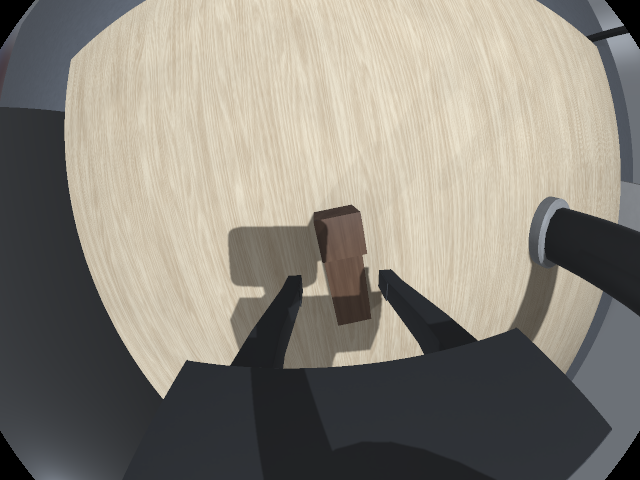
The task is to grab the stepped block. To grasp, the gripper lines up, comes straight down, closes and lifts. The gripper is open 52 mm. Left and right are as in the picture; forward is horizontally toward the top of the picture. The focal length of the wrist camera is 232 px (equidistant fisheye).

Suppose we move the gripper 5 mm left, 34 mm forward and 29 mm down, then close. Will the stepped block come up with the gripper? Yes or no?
Yes

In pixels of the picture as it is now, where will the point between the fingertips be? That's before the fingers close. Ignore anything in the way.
(331, 222)

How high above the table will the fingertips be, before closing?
17 mm

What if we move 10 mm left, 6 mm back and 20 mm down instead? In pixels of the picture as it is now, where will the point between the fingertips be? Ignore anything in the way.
(324, 276)

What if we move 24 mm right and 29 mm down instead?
(367, 264)

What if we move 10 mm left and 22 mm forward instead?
(326, 250)
